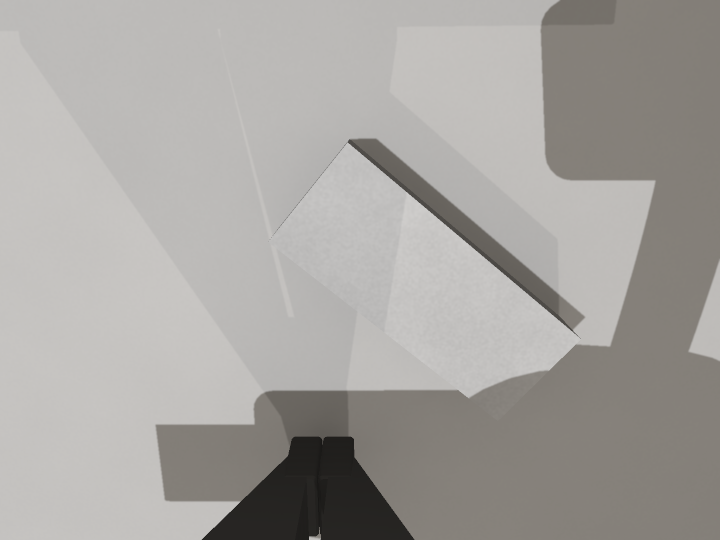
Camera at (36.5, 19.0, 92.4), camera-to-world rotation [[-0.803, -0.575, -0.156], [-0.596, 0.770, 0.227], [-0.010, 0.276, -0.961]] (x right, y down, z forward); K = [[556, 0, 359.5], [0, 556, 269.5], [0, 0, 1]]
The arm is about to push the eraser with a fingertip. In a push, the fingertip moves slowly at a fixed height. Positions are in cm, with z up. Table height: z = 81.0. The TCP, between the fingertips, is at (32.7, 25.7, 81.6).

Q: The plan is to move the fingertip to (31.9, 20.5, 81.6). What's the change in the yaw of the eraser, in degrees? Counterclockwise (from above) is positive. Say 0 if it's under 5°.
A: 40
